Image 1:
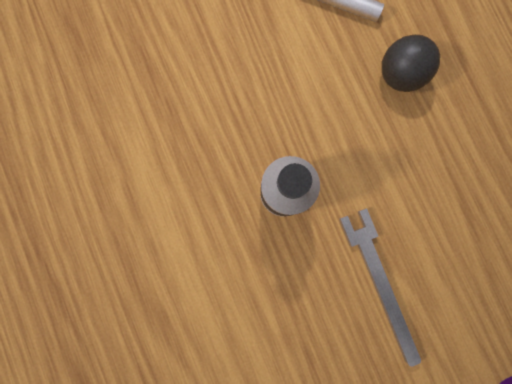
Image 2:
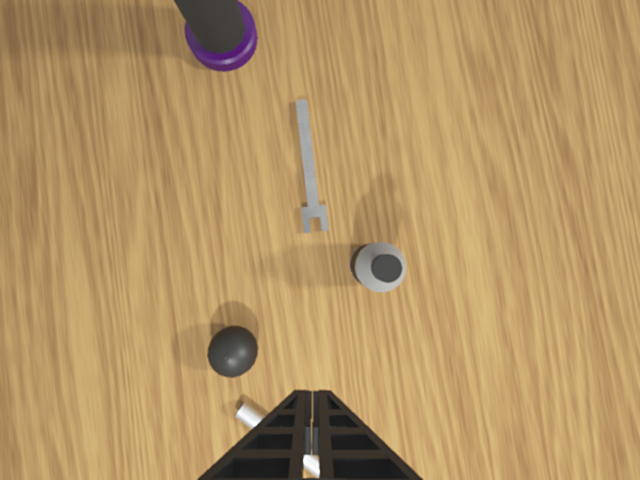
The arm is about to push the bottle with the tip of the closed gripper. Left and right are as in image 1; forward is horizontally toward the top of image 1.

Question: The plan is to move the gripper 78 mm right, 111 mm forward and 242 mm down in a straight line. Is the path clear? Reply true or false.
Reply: true
